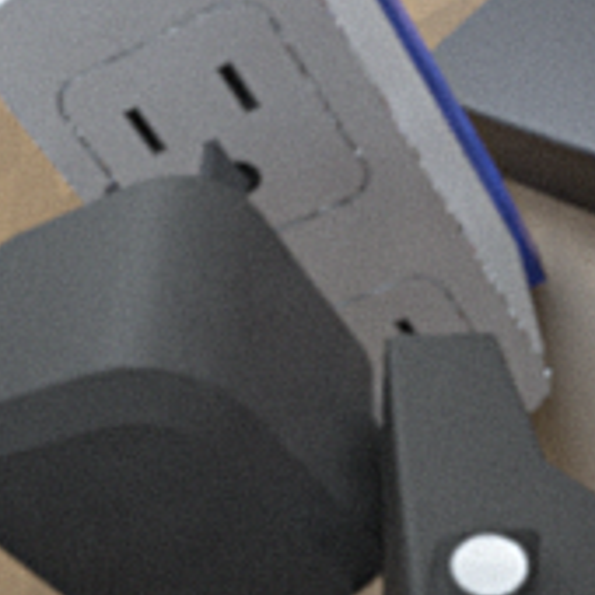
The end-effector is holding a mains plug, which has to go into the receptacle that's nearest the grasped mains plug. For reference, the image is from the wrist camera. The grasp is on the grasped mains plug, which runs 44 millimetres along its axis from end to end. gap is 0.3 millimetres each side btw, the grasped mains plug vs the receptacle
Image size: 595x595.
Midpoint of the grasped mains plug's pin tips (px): (200, 214)
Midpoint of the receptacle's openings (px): (214, 142)
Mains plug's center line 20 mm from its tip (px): (181, 343)
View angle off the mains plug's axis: 38.9°
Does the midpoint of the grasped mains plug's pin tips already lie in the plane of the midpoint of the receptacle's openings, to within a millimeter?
No
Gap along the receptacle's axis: 0.010 m
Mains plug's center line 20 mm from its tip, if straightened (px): (181, 343)
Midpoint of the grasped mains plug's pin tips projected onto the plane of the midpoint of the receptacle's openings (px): (208, 162)
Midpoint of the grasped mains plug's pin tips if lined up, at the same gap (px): (206, 193)
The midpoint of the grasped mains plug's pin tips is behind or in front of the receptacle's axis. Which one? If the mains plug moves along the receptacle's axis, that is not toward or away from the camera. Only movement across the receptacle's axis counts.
Behind
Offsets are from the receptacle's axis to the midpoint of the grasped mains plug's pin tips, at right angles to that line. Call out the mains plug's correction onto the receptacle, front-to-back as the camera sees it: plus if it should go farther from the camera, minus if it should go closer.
-3 mm
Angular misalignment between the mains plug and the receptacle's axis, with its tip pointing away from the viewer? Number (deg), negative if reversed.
0.0
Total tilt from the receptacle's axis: 0.0°
